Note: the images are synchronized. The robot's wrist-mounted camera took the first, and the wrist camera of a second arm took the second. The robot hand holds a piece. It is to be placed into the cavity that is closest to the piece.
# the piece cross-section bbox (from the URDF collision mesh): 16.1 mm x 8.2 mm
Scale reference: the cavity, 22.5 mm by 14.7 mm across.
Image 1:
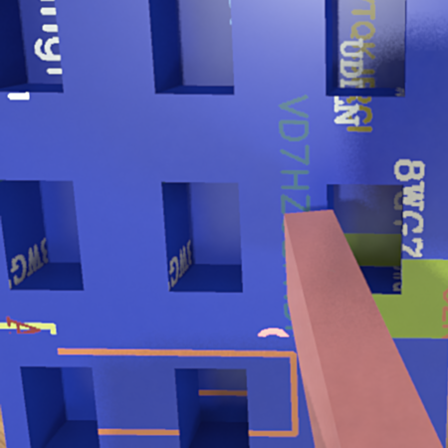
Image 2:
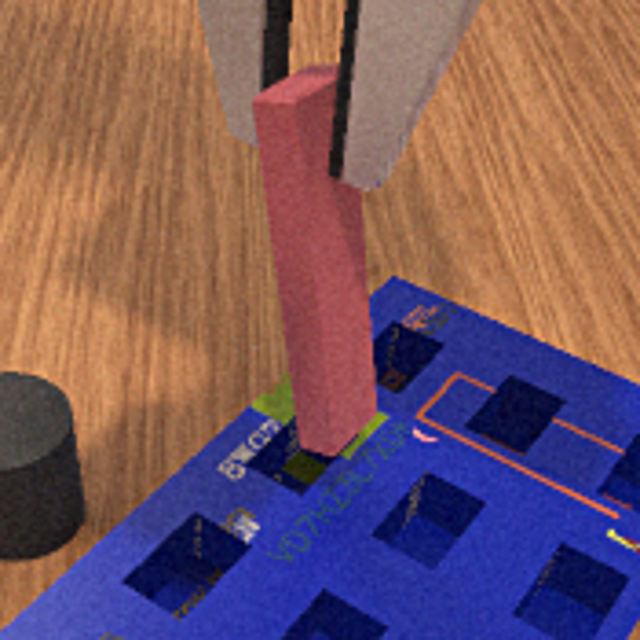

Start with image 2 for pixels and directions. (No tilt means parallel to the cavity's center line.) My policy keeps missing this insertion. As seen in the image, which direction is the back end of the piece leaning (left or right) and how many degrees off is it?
Left, 11.7 degrees
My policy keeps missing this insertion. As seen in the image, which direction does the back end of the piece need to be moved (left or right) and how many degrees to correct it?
Right, 11.7 degrees
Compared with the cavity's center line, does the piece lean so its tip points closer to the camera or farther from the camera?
Closer
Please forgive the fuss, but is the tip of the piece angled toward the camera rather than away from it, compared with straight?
Yes
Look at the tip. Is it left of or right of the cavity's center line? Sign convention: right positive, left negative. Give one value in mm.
7
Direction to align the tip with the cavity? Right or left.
Left
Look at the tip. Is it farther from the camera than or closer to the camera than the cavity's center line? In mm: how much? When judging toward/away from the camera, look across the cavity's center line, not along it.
6 mm closer
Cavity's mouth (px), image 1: (364,240)
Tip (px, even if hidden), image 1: (309,253)
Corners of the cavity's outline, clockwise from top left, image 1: (326,183), (403,184), (401,294), (327,293)
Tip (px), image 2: (339,433)
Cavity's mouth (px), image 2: (302,449)
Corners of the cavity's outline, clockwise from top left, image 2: (244,464), (304,406), (359,435), (301,496)
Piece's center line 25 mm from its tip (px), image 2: (327,321)
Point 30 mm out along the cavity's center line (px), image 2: (314,338)
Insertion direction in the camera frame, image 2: [-0.03, 0.64, 0.77]
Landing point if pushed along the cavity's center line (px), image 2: (333,474)
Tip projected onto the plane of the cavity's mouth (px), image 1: (317,230)
